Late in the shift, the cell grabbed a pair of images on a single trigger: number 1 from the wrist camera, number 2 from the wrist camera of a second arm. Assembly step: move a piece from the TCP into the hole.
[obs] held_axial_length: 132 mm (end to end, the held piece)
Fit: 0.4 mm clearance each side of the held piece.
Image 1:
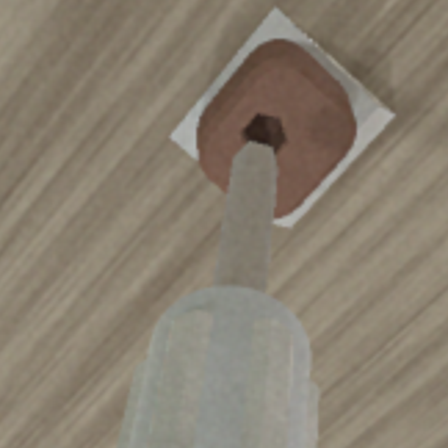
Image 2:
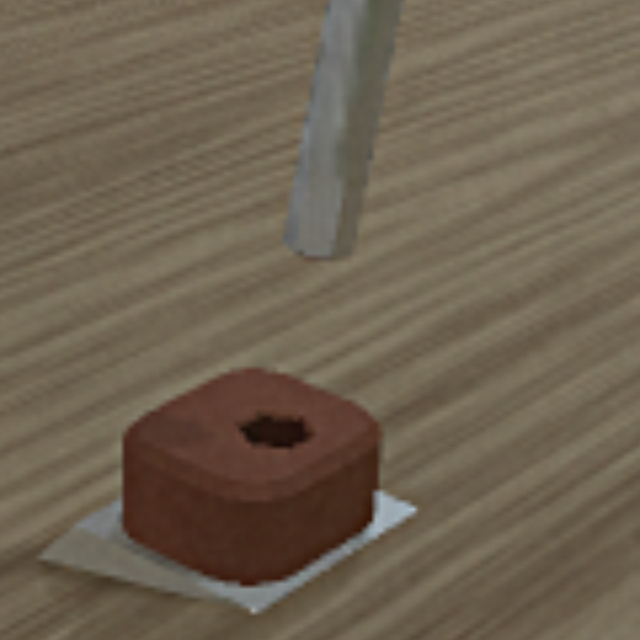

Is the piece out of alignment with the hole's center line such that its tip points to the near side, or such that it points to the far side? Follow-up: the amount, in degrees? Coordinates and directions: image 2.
5° to the near side
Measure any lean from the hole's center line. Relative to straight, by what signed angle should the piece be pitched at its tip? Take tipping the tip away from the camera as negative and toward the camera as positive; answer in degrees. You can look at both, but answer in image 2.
-5°
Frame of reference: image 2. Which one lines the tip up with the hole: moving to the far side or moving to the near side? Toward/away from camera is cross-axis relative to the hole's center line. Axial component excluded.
far side
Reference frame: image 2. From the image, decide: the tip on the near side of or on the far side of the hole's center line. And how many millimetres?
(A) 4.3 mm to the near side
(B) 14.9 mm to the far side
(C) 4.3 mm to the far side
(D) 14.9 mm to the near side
A
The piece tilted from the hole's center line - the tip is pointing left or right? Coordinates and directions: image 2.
left
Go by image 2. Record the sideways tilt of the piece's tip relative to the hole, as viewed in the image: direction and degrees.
Left, 5°
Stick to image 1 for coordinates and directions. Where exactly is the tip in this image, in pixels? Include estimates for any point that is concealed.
[255, 161]
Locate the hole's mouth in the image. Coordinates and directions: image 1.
[264, 136]
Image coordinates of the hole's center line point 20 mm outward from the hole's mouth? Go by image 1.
[269, 175]
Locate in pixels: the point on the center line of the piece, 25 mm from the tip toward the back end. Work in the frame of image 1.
[246, 232]
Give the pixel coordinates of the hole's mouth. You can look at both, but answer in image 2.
[276, 429]
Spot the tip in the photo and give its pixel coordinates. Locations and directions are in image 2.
[317, 251]
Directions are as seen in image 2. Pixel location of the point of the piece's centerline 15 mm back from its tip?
[341, 124]
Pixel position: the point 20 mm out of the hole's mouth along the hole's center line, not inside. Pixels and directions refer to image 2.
[287, 276]
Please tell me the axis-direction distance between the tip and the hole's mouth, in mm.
25.3
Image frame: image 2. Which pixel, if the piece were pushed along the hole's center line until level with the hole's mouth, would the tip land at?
[301, 448]
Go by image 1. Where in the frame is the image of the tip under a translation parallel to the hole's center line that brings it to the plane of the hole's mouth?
[250, 113]
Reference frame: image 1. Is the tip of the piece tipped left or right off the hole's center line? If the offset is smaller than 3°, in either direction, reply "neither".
right
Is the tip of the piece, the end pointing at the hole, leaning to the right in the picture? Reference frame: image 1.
Yes
